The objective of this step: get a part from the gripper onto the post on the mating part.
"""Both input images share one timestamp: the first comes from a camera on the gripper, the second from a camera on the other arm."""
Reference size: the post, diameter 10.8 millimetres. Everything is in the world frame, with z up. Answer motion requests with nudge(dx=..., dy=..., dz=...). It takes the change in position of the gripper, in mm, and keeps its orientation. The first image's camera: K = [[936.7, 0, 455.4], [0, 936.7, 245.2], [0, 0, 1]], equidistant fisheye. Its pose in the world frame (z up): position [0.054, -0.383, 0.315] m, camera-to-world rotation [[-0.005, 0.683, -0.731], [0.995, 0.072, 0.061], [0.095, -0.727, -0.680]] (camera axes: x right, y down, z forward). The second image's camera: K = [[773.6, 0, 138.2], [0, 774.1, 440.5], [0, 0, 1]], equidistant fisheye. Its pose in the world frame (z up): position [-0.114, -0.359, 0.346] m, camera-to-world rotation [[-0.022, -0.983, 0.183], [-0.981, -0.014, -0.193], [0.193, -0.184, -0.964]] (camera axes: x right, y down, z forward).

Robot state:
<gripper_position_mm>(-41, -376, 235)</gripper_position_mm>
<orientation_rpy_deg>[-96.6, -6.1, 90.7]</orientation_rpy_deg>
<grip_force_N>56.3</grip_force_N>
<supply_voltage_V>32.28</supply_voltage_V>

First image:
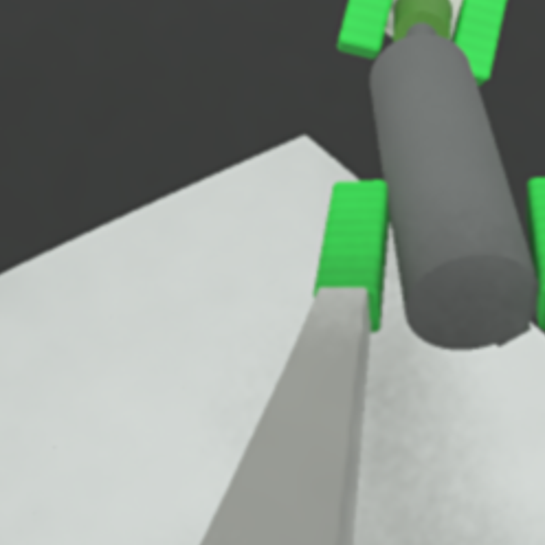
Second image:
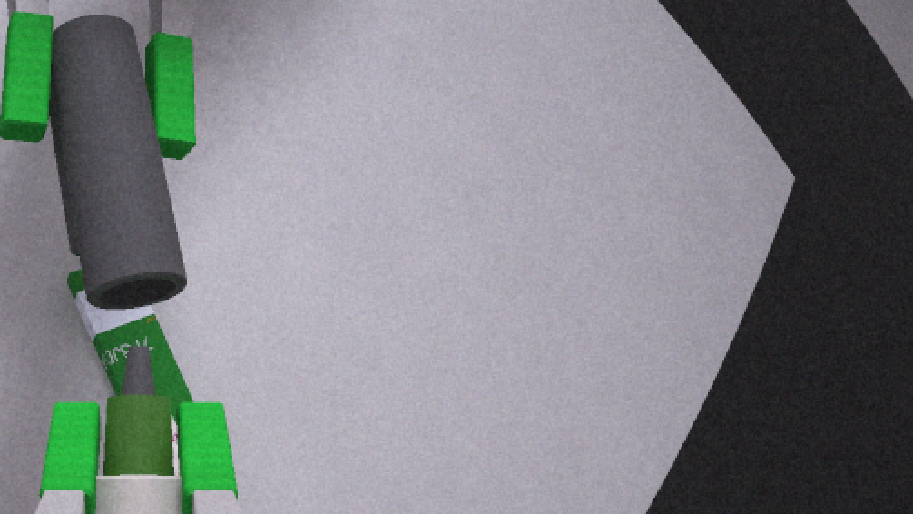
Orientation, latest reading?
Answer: [-96.6, -6.1, 90.7]
